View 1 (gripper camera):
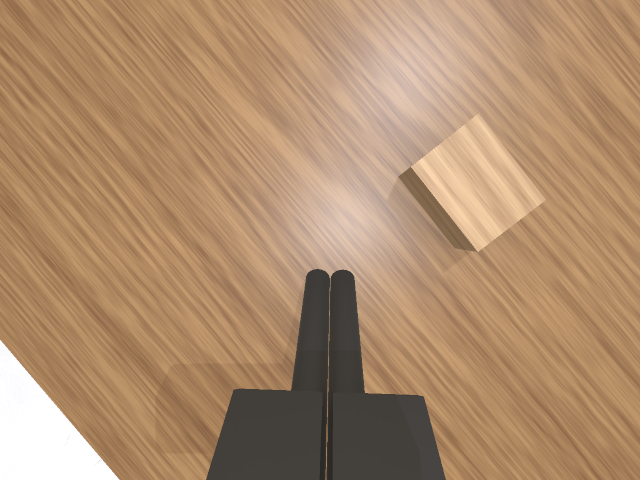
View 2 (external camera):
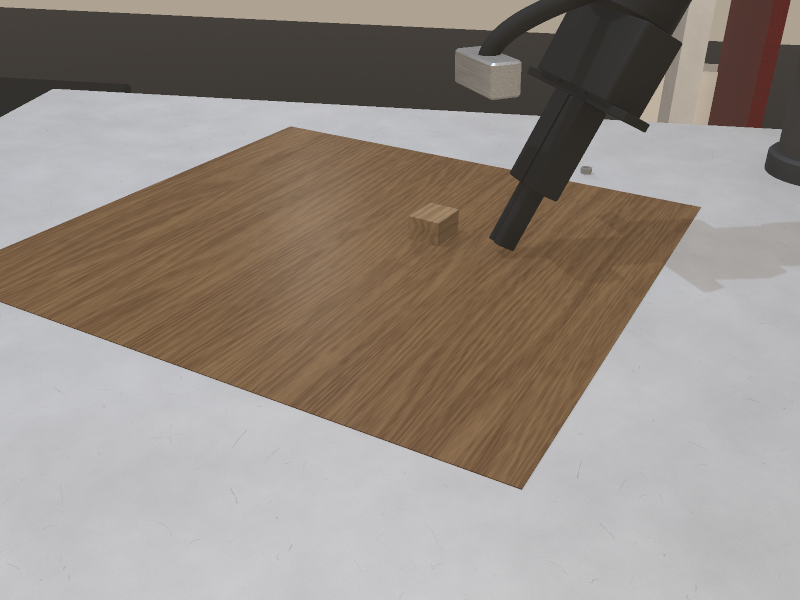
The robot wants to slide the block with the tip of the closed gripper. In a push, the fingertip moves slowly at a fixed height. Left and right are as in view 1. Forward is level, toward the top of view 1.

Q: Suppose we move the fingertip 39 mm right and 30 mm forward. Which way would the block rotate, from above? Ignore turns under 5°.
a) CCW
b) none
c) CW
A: b

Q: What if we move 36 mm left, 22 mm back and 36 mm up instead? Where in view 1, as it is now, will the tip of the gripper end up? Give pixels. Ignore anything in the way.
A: (182, 406)

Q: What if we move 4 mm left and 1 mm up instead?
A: (318, 290)

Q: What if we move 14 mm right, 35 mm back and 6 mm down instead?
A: (367, 381)

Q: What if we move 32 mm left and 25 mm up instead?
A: (212, 306)
